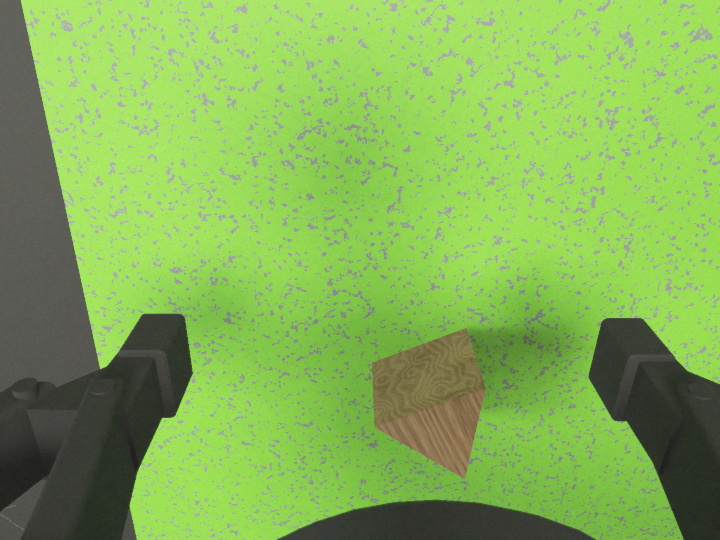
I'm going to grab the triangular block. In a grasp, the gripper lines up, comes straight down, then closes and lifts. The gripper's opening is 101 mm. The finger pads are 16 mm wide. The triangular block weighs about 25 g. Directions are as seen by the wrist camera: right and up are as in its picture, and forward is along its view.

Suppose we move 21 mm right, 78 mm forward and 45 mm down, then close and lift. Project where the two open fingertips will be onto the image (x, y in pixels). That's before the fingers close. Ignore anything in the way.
(303, 434) and (565, 436)

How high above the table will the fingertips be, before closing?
48 mm

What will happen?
A finger catches its edge, and pushes it aside.

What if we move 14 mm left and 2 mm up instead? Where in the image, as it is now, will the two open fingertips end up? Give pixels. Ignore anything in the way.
(134, 338) and (539, 342)

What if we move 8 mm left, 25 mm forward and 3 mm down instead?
(187, 345) and (531, 349)

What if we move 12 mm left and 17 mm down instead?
(141, 414) and (546, 417)
